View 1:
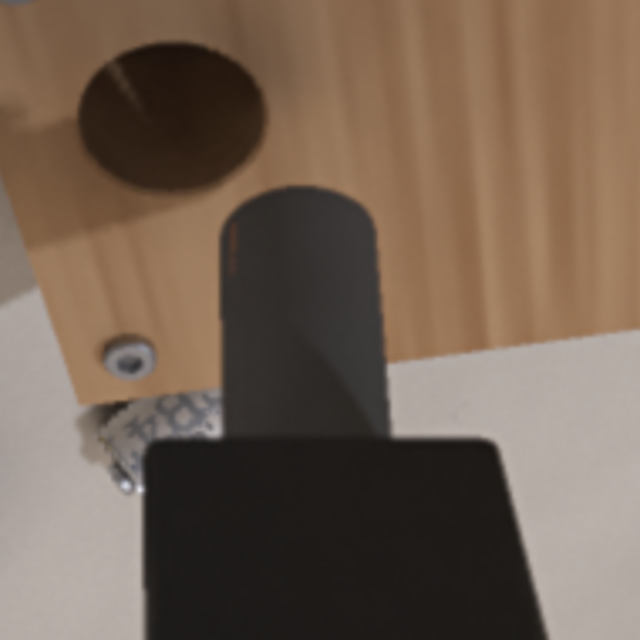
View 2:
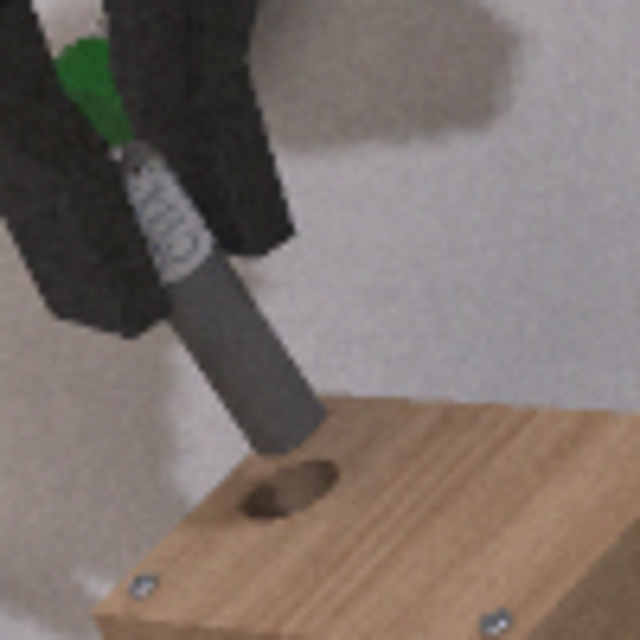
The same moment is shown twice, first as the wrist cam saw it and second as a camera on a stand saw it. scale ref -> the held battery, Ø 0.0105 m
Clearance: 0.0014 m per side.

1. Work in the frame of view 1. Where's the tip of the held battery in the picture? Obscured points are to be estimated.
[297, 235]
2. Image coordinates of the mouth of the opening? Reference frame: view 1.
[170, 122]
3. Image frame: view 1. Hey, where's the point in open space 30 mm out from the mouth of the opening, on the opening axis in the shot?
[174, 437]
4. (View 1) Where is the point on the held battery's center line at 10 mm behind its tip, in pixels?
[302, 353]
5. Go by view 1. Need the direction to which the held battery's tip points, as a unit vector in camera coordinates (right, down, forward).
[0.03, -0.82, 0.58]
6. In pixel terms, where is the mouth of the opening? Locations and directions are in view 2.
[290, 488]
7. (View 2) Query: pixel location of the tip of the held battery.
[290, 431]
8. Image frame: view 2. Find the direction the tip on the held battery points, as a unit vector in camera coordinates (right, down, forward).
[0.47, 0.72, 0.51]
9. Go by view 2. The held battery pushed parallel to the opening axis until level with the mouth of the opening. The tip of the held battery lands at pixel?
[325, 502]
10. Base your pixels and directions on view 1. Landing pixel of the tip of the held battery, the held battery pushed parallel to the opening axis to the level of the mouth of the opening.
[288, 128]
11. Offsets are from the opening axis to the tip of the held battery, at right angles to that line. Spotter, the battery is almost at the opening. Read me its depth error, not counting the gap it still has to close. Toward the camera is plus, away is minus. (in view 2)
+7.8 mm
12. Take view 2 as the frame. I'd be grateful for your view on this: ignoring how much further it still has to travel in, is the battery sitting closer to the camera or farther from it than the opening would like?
closer
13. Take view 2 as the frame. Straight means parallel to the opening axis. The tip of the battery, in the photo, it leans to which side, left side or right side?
right
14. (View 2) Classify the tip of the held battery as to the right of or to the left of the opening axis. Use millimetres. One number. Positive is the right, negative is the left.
+3.2
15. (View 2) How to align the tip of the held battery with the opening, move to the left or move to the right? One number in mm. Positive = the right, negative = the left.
-3.2
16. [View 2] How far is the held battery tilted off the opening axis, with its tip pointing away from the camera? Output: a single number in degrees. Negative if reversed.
+2
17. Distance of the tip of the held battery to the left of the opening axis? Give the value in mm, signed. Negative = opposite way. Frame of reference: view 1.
-8.4
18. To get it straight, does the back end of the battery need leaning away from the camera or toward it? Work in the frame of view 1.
Toward the camera
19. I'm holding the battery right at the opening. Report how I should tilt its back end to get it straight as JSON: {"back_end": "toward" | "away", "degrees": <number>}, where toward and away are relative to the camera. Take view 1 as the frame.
{"back_end": "toward", "degrees": 6}
